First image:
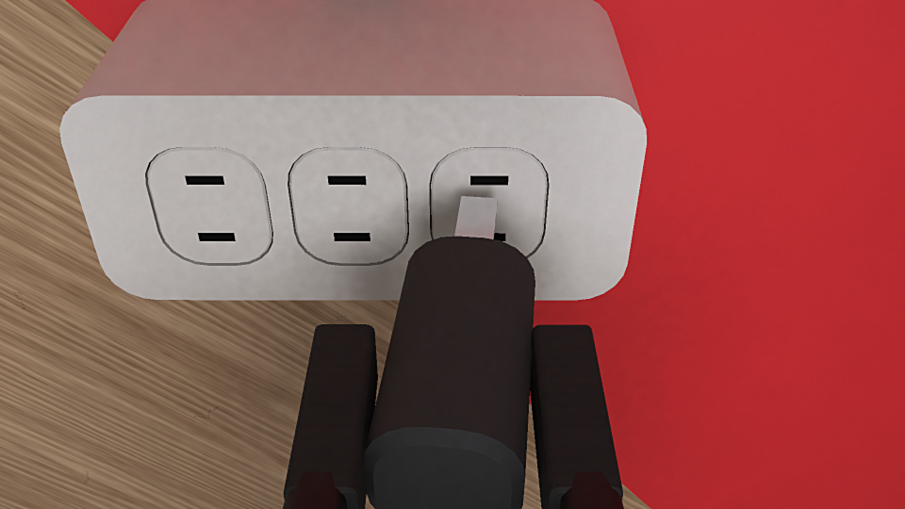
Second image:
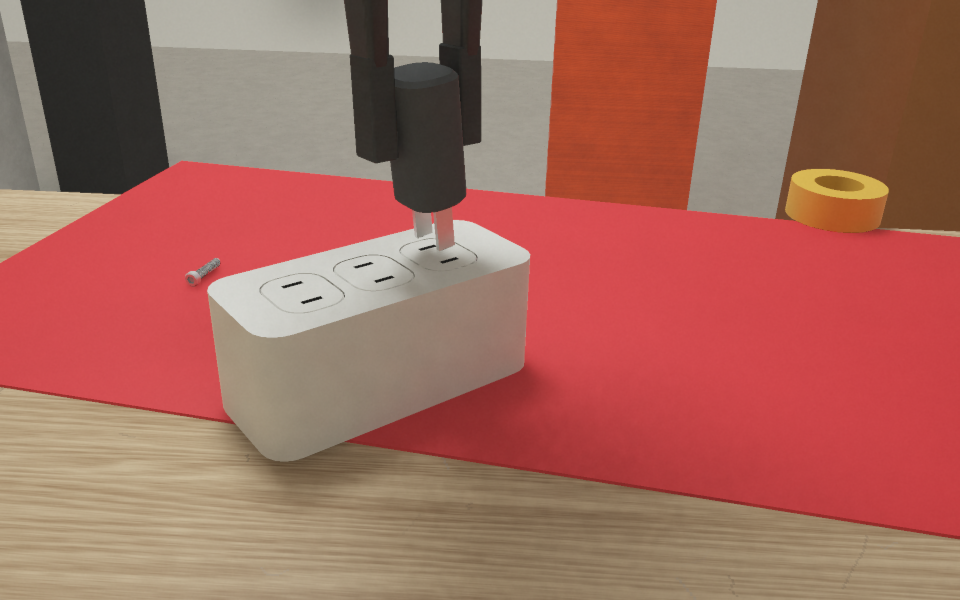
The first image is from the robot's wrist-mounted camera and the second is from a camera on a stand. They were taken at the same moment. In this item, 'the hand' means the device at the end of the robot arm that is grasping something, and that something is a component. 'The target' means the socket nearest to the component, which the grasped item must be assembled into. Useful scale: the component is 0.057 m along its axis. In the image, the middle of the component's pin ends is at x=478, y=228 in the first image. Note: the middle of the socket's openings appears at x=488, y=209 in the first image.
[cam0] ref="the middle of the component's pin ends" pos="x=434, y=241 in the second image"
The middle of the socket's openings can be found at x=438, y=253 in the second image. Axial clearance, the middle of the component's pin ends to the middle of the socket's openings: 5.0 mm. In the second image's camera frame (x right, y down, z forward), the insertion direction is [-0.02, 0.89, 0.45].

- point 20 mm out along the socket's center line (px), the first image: x=492, y=280
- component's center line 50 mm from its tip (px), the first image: x=448, y=452
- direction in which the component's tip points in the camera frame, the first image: [0.11, -0.62, 0.77]
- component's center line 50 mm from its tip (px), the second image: x=420, y=94
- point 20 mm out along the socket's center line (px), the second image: x=438, y=197
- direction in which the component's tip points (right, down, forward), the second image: [0.06, 0.86, 0.51]
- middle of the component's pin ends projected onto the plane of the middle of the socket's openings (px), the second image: x=434, y=255
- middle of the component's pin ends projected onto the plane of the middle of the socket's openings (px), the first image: x=478, y=212
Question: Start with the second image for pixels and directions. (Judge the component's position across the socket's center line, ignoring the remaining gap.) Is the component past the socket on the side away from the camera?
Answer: No
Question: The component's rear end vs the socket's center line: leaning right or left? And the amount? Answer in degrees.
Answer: left, 5 deg
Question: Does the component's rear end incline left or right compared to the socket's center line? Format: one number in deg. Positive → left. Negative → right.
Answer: 5
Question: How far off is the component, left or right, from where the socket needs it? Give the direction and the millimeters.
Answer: 1 mm left
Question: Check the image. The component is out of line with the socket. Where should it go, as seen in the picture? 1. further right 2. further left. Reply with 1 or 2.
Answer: 1
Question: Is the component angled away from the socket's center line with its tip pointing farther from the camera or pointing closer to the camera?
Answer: farther
